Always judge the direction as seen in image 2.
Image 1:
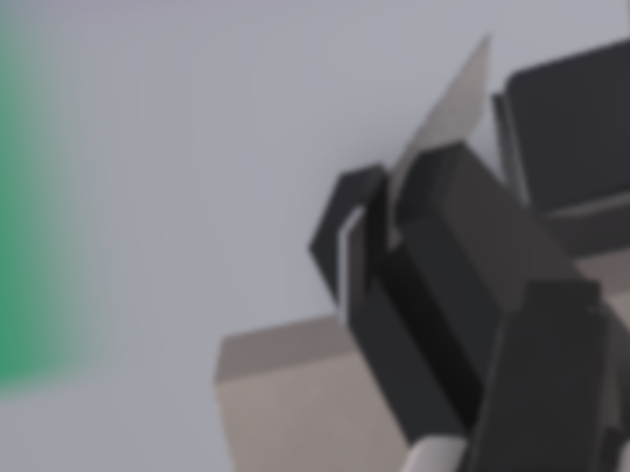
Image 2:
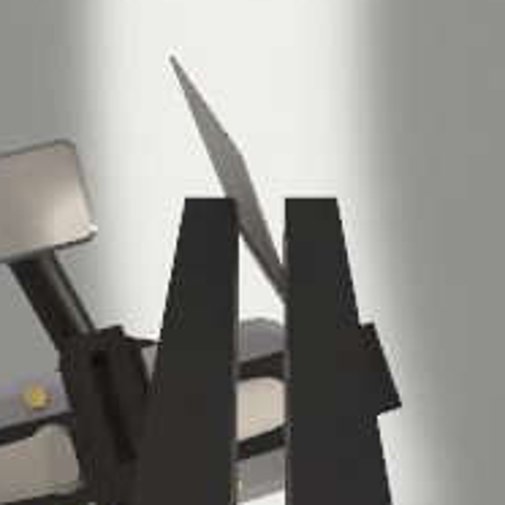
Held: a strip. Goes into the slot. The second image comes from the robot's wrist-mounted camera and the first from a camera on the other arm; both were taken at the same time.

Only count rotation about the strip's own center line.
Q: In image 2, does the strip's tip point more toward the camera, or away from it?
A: away

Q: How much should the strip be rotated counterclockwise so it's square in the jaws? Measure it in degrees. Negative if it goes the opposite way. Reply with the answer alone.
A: -30.0
